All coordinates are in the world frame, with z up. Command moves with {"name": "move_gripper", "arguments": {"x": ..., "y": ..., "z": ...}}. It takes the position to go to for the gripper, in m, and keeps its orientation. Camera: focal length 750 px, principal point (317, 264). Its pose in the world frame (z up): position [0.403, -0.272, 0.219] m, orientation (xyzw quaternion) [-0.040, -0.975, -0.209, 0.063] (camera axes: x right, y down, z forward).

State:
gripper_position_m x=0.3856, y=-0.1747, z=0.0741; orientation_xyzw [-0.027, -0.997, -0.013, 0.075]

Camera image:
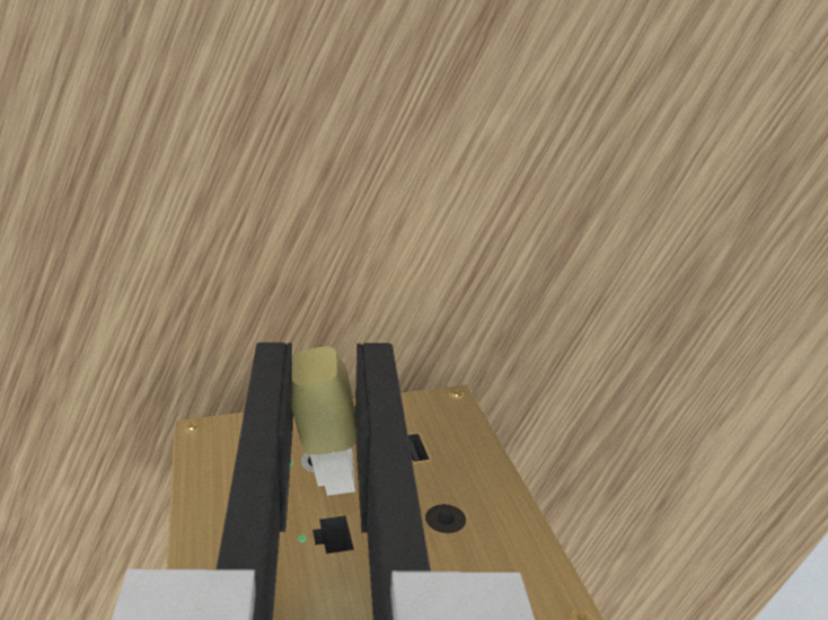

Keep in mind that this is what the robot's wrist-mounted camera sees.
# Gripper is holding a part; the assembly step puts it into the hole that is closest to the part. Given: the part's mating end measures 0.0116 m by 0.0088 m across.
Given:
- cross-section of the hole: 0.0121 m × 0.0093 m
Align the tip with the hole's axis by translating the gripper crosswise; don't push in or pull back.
{"name": "move_gripper", "arguments": {"x": 0.3875, "y": -0.1747, "z": 0.0742}}

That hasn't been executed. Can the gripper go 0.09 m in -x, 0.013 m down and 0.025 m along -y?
{"name": "move_gripper", "arguments": {"x": 0.2956, "y": -0.1997, "z": 0.0611}}
